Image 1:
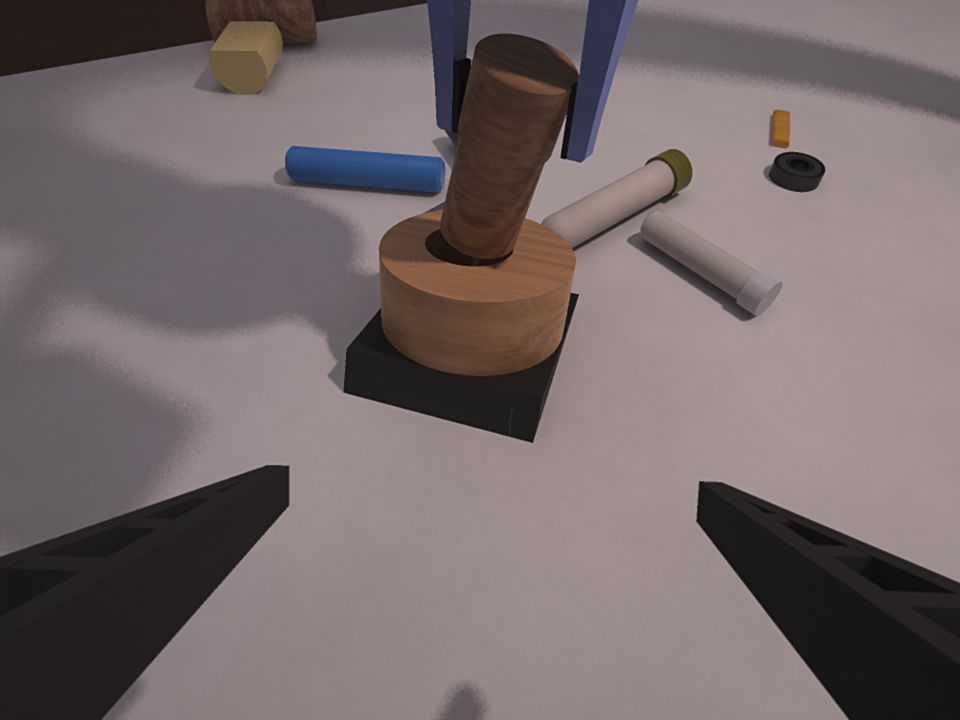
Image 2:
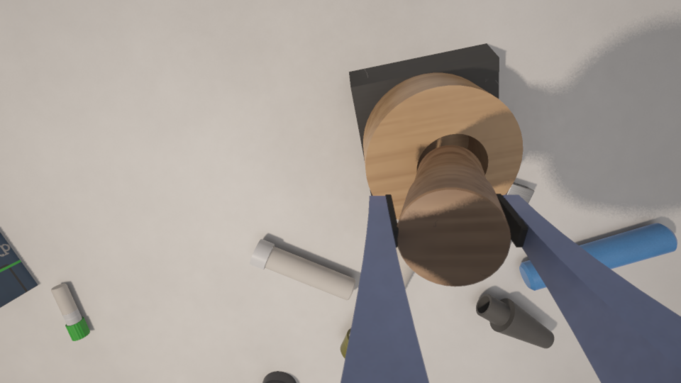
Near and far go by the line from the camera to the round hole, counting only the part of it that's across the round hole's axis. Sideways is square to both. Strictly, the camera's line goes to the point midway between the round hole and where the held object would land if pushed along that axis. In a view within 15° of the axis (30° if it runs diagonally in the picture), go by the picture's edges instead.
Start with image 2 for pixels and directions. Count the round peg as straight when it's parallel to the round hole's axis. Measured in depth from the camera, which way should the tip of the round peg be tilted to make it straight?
Toward the camera
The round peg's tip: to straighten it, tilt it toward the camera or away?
Toward, by 16°.
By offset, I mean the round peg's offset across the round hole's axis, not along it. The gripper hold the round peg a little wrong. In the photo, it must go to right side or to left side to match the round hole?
Right side
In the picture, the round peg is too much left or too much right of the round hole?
Too much left
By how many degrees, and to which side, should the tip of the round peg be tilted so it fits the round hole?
7° to the left
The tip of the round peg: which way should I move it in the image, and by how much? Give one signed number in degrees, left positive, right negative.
7°
